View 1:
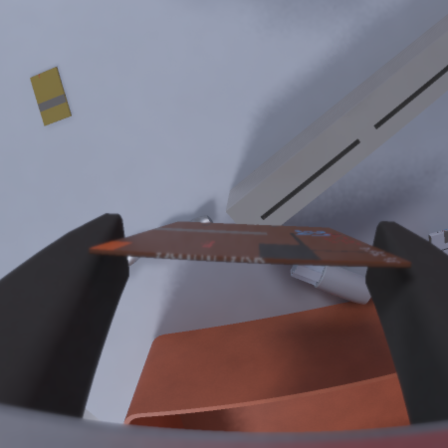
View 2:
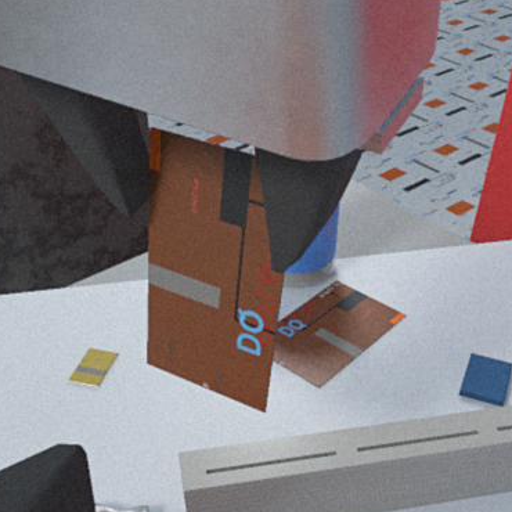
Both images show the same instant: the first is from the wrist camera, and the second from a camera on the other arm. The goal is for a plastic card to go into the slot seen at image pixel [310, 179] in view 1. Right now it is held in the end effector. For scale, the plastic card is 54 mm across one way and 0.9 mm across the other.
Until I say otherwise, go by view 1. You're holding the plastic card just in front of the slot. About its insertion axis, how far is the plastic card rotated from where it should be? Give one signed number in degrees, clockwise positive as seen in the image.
+42°

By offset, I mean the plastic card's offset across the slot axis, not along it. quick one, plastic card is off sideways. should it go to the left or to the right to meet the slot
to the right

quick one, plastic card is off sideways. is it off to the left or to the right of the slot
to the left

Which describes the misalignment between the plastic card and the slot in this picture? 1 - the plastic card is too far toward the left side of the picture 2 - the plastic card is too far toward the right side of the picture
1

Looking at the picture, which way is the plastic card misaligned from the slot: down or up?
Down

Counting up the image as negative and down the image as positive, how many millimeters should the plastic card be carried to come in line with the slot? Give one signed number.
-8 mm

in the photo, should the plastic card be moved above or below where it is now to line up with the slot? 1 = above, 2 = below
1

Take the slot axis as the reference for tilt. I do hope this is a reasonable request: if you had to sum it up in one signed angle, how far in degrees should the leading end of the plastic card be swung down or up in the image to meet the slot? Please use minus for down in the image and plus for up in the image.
+15°

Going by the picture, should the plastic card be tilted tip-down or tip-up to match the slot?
tip-up
